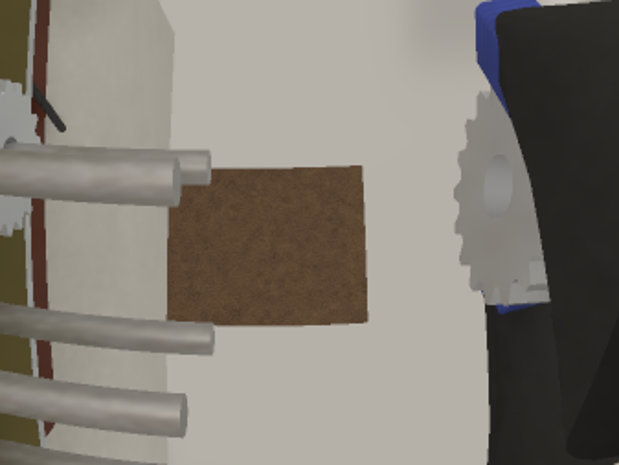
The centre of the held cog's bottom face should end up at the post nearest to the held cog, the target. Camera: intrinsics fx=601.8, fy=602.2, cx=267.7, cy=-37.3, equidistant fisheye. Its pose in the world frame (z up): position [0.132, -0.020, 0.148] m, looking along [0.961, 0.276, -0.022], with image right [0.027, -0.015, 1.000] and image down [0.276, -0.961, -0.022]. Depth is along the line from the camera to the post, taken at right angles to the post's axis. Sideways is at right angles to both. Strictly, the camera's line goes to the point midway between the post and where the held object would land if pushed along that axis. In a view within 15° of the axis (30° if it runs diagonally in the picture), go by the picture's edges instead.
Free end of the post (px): (177, 182)
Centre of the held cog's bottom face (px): (497, 186)
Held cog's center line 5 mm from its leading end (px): (529, 187)
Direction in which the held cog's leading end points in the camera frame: [-0.99, -0.12, -0.03]
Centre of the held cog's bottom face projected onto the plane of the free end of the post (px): (174, 199)
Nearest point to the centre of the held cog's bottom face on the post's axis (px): (491, 169)
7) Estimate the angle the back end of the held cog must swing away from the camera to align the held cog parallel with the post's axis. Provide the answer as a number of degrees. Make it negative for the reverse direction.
-6
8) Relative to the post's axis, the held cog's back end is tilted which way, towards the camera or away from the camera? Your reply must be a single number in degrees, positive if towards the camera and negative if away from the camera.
-6
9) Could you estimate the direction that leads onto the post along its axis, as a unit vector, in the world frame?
[0.00, 0.00, -1.00]
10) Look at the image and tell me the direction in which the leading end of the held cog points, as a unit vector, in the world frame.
[-0.09, 0.12, -0.99]
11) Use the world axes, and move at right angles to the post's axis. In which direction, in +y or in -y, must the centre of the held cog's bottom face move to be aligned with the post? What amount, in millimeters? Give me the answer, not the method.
+y, 2 mm
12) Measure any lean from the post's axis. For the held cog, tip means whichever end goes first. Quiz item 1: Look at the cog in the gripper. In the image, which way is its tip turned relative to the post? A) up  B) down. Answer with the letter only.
A
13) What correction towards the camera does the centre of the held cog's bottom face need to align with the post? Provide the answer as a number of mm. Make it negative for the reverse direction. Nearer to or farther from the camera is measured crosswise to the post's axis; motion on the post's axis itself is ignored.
-2
